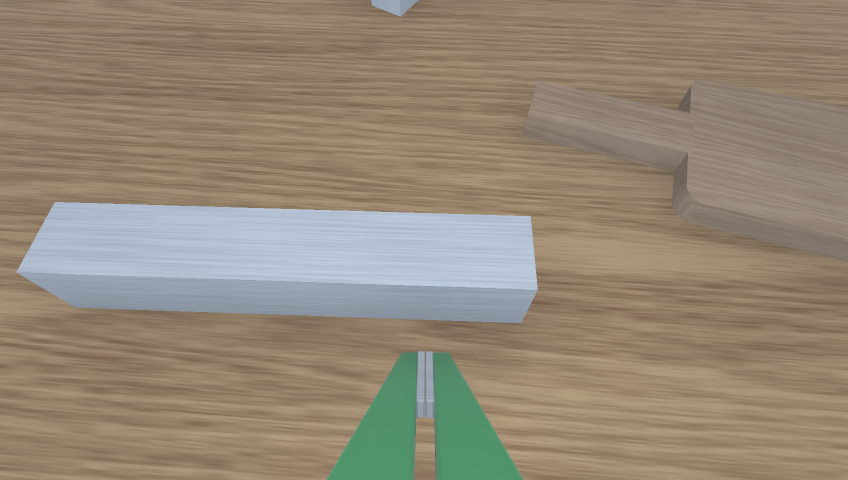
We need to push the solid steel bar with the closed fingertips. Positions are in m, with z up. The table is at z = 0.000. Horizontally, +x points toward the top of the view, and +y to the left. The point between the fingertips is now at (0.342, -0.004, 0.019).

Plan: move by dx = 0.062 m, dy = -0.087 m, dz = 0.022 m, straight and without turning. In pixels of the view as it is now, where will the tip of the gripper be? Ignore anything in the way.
(663, 173)

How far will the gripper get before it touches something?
About 0.033 m
